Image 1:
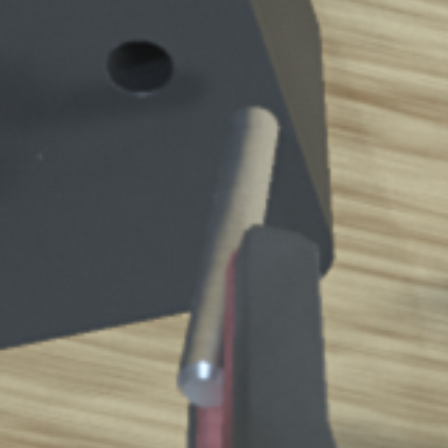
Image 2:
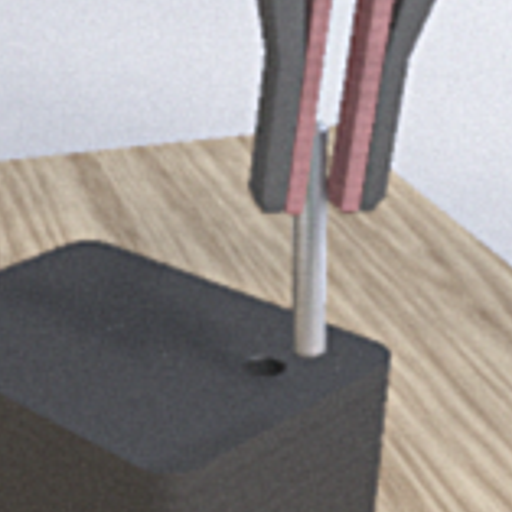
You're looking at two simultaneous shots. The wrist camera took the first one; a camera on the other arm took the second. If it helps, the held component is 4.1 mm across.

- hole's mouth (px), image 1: [139, 68]
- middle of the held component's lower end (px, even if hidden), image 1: [254, 122]
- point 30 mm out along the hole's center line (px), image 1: [108, 328]
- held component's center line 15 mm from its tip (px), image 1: [232, 244]
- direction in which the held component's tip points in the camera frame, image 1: [0.12, -0.49, 0.86]
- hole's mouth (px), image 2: [264, 365]
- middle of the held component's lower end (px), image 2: [307, 353]
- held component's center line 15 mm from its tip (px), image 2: [309, 240]
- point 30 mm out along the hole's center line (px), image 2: [274, 154]
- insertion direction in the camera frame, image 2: [0.07, 0.86, 0.51]
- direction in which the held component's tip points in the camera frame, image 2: [0.09, 0.91, 0.41]
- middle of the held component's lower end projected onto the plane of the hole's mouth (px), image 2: [304, 398]
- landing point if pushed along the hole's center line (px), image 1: [254, 74]
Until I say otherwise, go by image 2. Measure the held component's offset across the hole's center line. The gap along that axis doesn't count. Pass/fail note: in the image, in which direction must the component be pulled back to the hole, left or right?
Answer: Left
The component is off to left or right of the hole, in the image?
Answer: Right
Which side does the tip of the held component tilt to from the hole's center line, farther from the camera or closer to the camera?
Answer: closer
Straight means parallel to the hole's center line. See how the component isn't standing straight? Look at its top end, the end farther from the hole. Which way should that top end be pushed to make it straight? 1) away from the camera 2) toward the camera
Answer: 2
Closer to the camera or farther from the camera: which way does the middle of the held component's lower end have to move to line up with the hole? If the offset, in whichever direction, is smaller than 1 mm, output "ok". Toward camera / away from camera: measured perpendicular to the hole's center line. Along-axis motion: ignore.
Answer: farther
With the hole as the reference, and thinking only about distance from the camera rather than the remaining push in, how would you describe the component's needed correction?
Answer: Further from the camera
